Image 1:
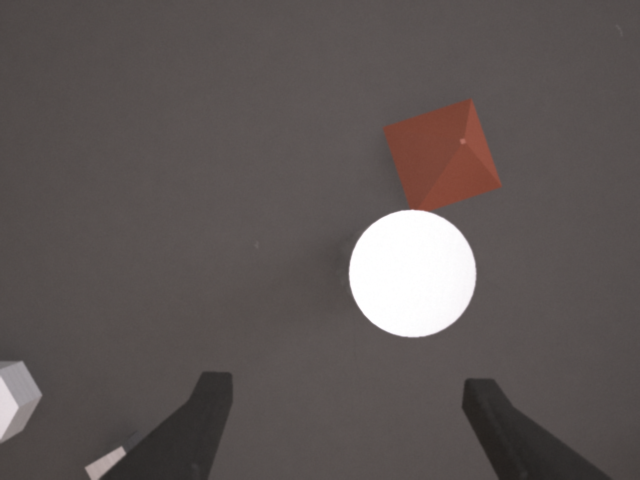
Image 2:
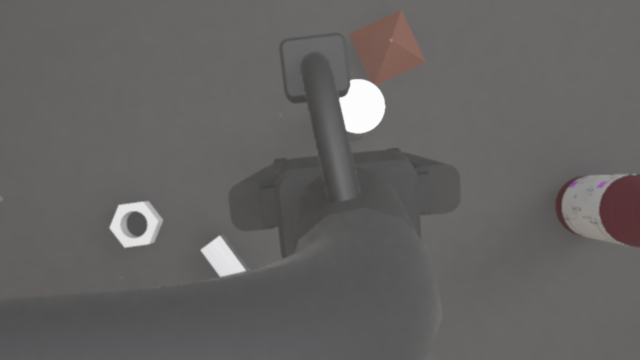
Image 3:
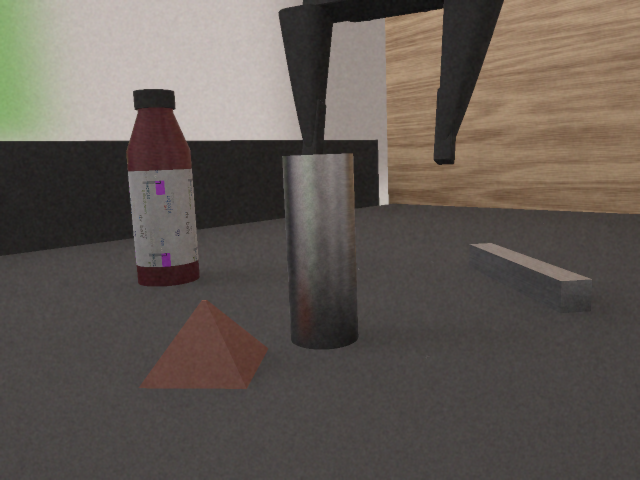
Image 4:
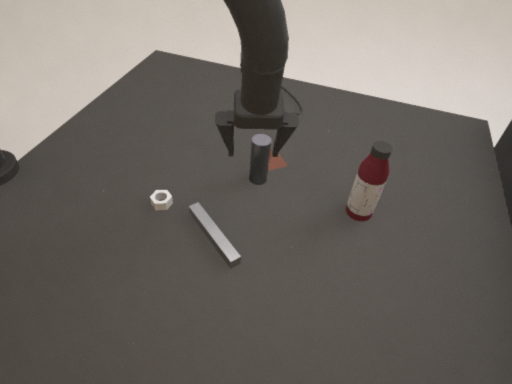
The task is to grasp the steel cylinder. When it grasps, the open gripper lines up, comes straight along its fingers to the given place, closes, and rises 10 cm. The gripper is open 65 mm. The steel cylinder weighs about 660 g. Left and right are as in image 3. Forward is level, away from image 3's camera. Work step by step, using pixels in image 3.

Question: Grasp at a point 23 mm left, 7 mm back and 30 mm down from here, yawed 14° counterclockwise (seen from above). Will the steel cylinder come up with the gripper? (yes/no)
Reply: Open fingertips: (272, 224) and (394, 222)
Their height above the table: 56 mm
Way in: clear.
The fingers overlap it by 11 mm from their tips.
They meet a corner or a slope.
That's too steep for friction to hold.
Answer: no
